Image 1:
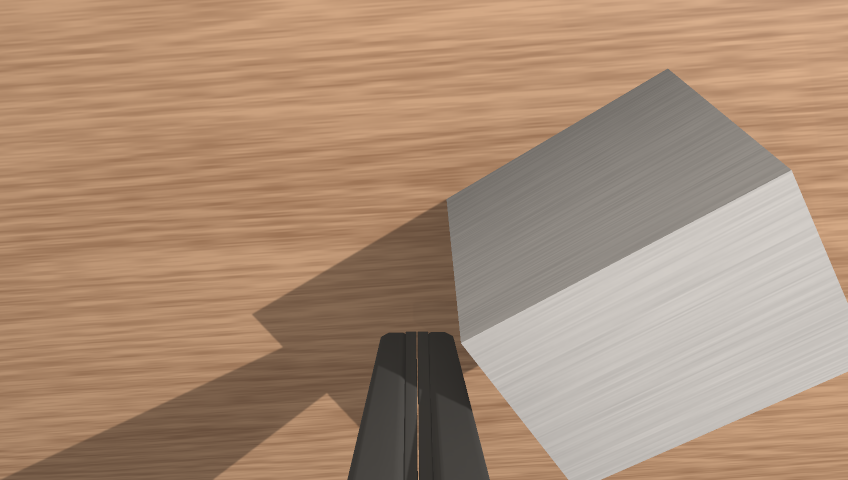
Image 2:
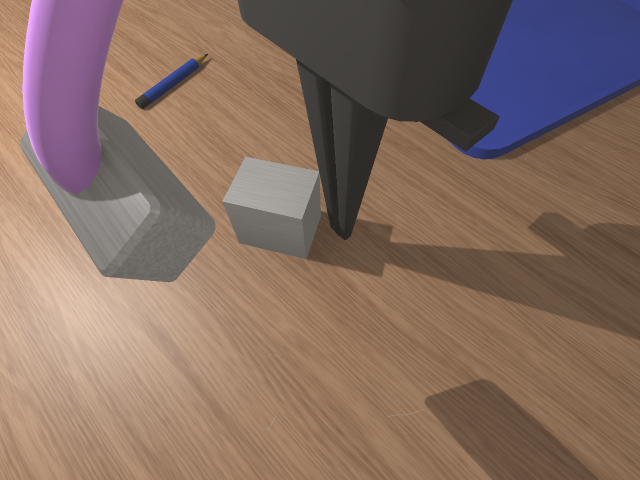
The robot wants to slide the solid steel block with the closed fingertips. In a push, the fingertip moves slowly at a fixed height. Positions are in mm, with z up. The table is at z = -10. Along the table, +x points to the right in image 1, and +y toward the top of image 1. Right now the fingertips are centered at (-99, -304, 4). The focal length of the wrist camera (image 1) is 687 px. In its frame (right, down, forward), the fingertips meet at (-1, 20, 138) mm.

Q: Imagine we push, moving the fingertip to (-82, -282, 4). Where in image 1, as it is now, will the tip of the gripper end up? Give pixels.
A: (505, 245)

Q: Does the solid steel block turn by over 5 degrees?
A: Yes
